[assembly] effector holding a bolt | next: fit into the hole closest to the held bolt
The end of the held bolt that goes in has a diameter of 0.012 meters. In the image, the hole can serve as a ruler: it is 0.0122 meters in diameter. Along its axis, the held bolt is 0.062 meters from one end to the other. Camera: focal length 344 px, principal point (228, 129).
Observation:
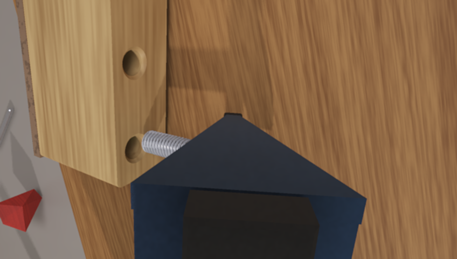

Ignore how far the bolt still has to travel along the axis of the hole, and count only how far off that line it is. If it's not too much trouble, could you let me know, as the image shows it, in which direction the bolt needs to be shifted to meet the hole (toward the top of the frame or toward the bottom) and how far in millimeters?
Toward the bottom of the frame, 5 mm
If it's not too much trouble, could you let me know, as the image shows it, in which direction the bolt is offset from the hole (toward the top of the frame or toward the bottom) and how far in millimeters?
Toward the top of the frame, 5 mm
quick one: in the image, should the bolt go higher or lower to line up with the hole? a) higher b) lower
b
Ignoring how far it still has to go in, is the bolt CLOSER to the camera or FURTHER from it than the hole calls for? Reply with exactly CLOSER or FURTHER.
FURTHER
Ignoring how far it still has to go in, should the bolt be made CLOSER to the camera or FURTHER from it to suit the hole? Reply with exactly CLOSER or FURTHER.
CLOSER
